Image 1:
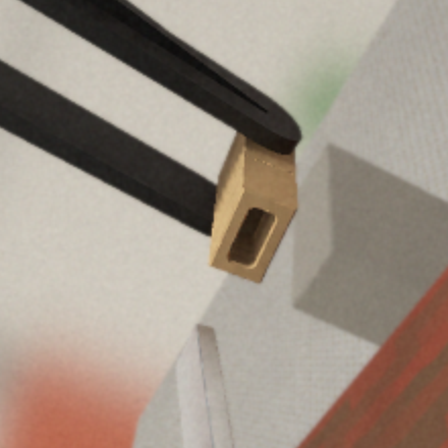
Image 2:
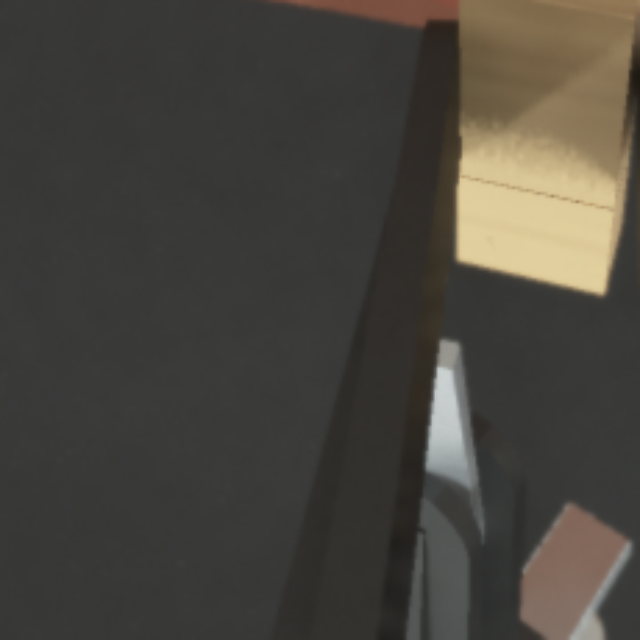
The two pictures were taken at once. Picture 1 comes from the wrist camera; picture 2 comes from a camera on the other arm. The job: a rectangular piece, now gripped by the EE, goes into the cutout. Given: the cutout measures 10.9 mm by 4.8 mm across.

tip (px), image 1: [194, 348]
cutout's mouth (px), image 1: [251, 238]
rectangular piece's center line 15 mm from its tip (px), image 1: [202, 408]
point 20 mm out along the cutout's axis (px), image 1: [249, 302]
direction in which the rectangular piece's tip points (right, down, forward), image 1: [-0.08, -0.64, 0.77]
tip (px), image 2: [417, 348]
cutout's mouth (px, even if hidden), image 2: [540, 244]
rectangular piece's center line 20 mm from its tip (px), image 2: [432, 427]
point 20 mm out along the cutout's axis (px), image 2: [533, 357]
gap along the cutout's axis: 17.8 mm
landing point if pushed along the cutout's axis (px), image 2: [415, 247]
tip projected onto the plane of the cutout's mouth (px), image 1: [201, 290]

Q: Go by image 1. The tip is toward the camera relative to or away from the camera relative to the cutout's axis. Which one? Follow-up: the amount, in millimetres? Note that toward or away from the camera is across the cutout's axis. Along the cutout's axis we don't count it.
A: away, 11.2 mm

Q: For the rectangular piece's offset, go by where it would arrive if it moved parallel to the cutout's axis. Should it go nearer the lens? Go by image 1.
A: Yes

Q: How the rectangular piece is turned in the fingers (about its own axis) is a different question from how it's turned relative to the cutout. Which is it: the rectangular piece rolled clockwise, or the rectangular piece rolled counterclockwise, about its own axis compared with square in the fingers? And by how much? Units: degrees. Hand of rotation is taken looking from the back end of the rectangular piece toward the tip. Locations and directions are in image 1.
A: clockwise, 20°

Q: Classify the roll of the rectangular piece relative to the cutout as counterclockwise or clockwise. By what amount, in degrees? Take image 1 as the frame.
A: clockwise, 1°

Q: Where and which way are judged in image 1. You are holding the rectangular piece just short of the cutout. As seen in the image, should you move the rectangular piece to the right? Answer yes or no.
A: Yes

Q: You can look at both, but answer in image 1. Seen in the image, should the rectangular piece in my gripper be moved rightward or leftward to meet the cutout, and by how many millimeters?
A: Rightward, 8.0 mm
